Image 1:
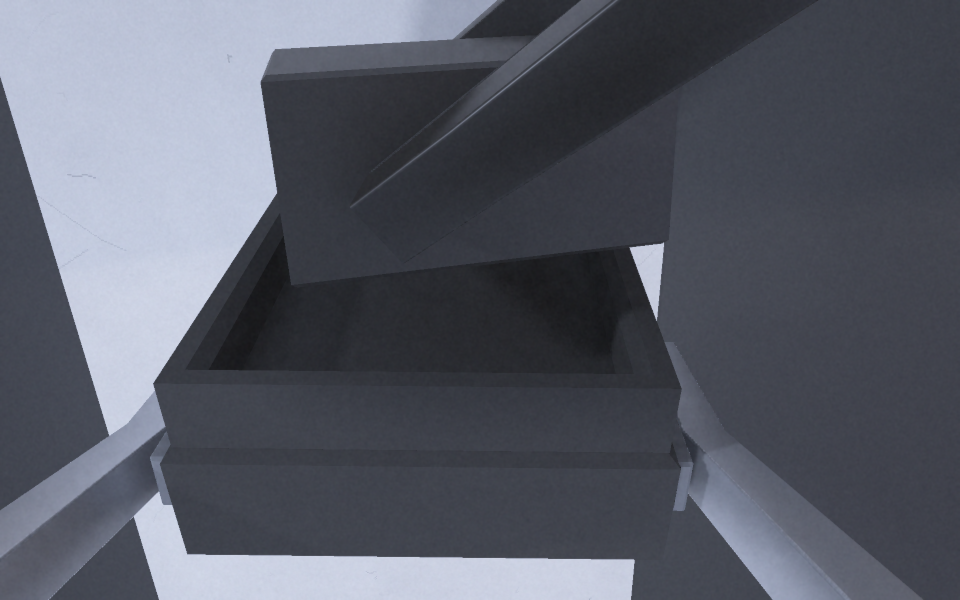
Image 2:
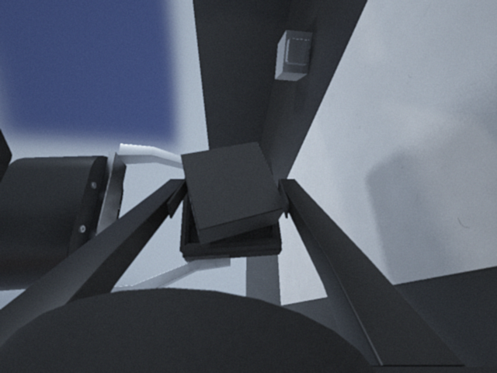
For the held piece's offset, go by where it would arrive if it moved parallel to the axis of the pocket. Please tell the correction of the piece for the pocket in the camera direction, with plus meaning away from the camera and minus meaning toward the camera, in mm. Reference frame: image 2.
+3.3 mm
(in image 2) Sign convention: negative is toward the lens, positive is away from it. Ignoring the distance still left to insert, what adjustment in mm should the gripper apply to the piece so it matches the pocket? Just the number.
3.3
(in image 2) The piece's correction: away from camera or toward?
Away from the camera.
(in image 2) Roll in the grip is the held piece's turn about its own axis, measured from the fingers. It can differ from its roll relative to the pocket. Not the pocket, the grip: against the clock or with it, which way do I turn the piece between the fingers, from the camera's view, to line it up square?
with
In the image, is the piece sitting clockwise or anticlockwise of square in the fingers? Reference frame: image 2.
anticlockwise
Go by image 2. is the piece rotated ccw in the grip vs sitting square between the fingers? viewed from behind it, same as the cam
yes
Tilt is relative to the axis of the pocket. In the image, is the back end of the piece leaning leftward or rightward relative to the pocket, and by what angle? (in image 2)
Rightward, 8°
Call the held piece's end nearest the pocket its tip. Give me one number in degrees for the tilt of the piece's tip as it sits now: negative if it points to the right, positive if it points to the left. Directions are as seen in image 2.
+8°
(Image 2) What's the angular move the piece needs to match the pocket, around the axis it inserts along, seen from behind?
14 degrees clockwise
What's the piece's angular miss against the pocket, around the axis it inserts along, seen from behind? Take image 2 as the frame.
14 degrees counterclockwise
